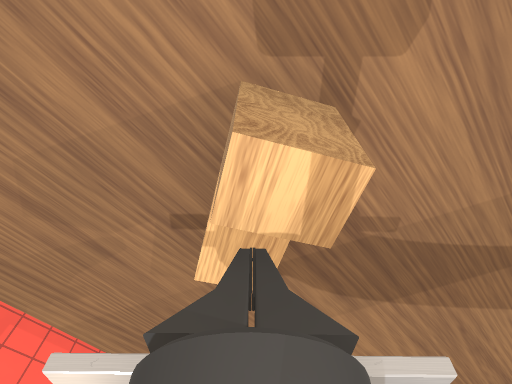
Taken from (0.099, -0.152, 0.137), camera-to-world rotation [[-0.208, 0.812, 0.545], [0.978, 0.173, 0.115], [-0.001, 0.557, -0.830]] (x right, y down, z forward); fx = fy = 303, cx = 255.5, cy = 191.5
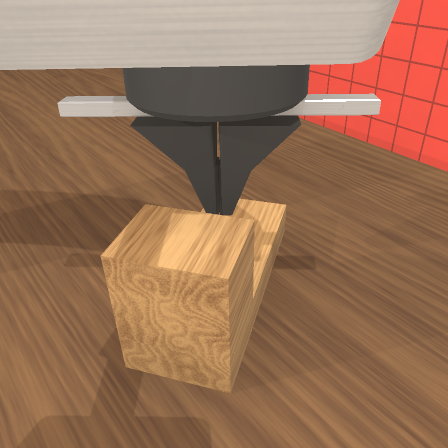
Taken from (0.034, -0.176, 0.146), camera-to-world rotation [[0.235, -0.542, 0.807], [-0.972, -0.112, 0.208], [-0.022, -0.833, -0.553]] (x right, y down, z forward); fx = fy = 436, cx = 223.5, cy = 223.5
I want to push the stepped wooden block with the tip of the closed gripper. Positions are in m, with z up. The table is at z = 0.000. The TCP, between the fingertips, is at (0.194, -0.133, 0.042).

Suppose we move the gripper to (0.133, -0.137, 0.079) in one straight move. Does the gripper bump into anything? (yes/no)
yes

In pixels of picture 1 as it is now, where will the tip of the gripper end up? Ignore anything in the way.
(288, 177)
